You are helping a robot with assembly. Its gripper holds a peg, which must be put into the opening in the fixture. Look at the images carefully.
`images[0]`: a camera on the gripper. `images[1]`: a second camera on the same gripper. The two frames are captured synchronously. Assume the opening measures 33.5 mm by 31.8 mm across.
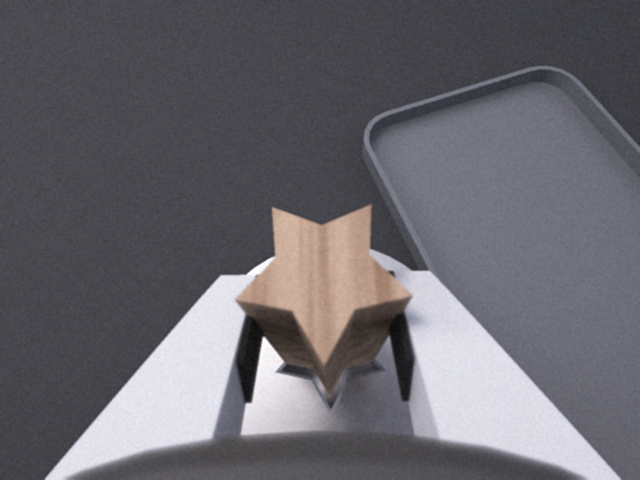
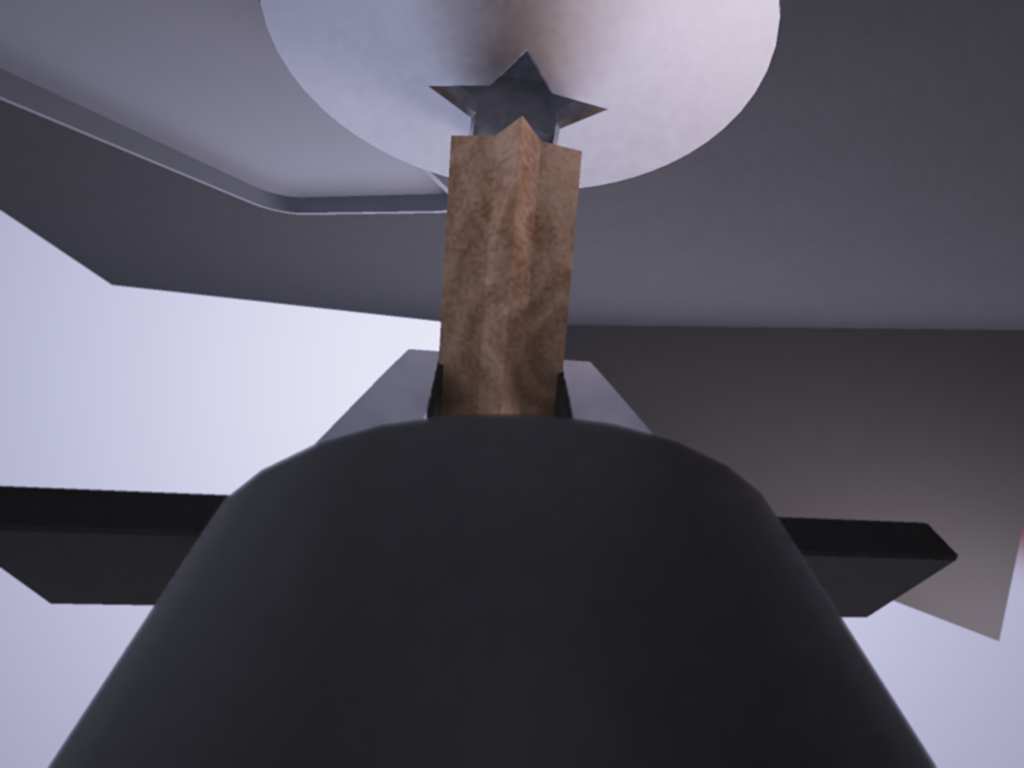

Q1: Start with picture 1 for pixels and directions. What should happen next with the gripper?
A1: It's lined up and straight, so push it straight in.
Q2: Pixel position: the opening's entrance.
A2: [329, 352]
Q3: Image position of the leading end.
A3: [328, 347]
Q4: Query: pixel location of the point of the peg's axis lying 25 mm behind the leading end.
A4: [327, 331]
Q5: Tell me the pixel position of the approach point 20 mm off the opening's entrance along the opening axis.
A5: [328, 341]
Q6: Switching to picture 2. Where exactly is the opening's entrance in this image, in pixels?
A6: [517, 115]
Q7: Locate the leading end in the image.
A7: [515, 153]
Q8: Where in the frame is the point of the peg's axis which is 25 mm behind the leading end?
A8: [507, 268]
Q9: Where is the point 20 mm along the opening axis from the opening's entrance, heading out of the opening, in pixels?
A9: [510, 208]
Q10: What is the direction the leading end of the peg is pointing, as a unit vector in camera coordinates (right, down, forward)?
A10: [0.07, -0.99, -0.10]
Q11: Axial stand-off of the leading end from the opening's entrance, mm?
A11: 8 mm
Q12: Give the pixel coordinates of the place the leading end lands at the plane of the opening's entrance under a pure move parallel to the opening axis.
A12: [518, 115]
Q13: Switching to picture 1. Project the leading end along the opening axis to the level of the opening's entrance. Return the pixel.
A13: [328, 351]
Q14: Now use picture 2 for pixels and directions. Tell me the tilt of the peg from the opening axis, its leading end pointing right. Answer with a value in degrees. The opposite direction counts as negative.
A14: 0
